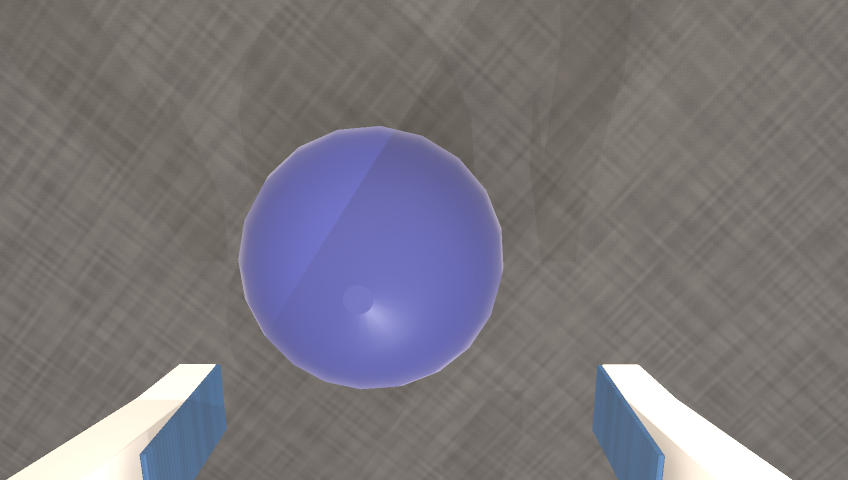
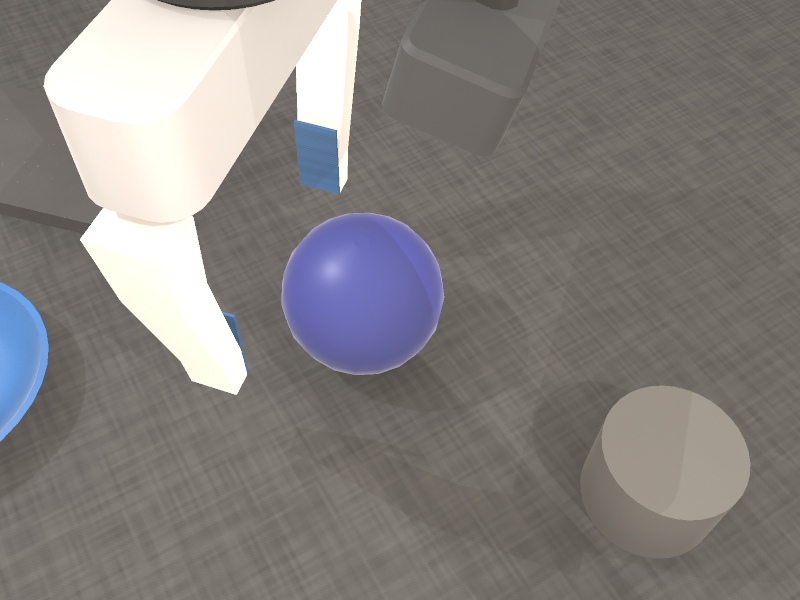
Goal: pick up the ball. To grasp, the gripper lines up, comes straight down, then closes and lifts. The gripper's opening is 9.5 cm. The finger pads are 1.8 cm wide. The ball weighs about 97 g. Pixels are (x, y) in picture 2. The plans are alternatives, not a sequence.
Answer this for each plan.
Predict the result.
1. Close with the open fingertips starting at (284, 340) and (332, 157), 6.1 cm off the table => It slips out of the fingers as they lift.
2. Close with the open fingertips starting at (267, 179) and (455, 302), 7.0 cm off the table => The fingers miss it, and close on air.
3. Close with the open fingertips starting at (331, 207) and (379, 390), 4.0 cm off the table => It's held firmly, and lifts cleanly.
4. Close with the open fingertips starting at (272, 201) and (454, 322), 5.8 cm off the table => It slips out of the fingers as they lift.
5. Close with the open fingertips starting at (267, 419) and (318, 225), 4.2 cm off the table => A finger hits the ball on the way in.
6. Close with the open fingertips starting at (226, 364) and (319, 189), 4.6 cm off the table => A finger catches its edge, and pushes it aside.
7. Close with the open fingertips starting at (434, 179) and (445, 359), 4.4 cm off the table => A finger catches its edge, and pushes it aside.
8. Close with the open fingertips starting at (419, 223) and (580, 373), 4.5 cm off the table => A finger hits the ball on the way in.
